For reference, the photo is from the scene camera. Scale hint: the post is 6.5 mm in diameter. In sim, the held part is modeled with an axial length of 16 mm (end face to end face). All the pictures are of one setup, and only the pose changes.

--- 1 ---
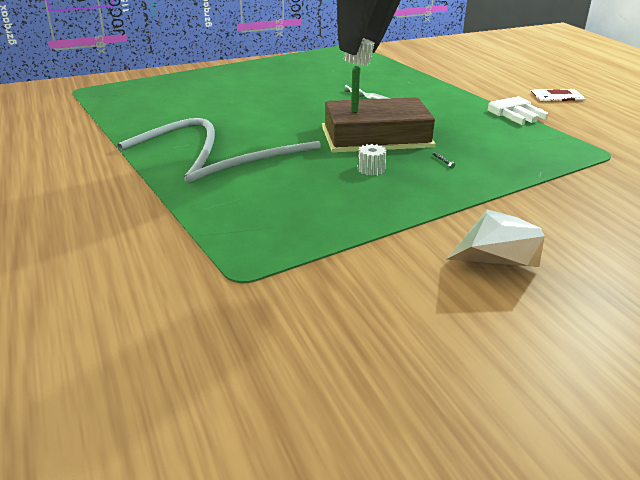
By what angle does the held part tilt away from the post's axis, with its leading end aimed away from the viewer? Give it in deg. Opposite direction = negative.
-3
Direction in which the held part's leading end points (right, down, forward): [-0.19, 0.85, 0.49]

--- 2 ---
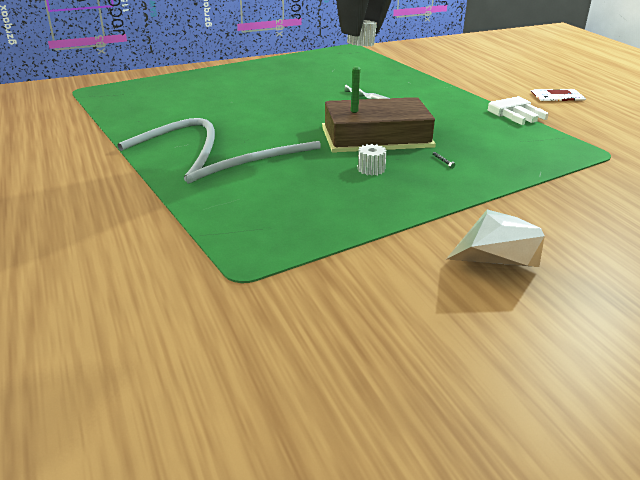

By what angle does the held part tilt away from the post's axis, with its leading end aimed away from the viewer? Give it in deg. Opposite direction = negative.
-5
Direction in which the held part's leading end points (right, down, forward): [-0.09, 0.89, 0.45]

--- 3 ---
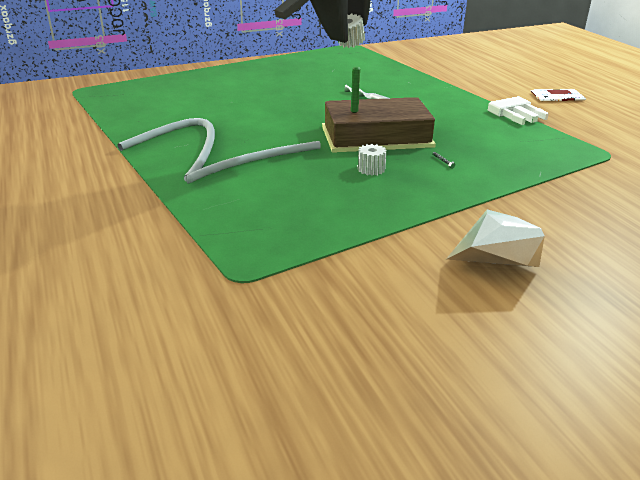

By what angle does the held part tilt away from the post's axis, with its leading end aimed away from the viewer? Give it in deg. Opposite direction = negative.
17
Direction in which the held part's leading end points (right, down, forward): [0.18, 0.65, 0.74]

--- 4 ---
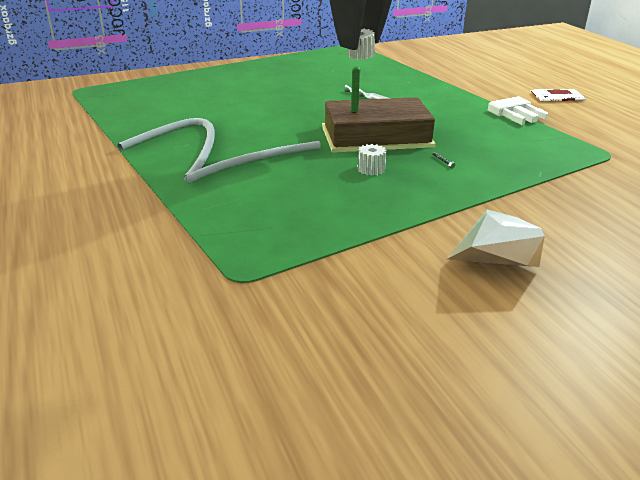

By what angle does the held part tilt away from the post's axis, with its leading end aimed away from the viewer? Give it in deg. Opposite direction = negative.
6
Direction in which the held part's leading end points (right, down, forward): [0.09, 0.78, 0.62]

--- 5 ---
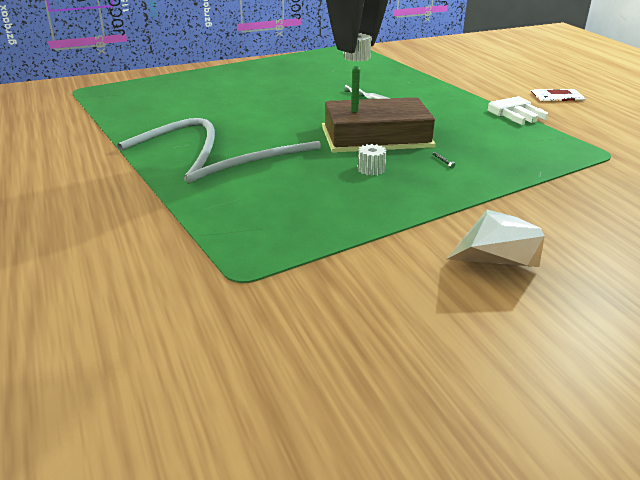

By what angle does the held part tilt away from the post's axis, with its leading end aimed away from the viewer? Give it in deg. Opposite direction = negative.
0
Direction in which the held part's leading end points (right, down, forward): [-0.01, 0.85, 0.53]

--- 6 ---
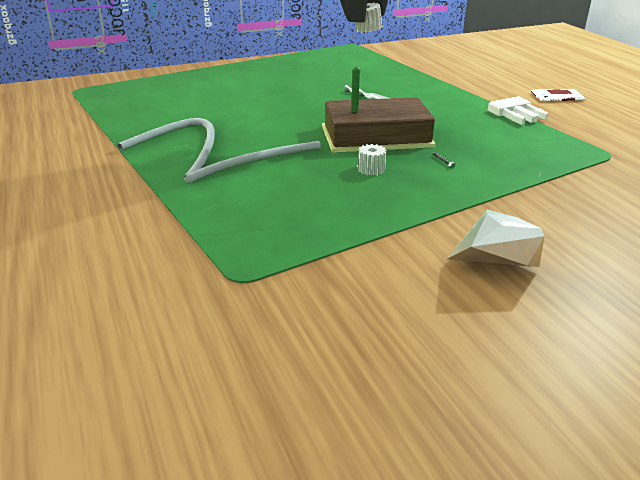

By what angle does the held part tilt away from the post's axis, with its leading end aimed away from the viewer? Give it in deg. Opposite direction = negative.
3
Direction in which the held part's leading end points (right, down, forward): [0.18, 0.81, 0.56]
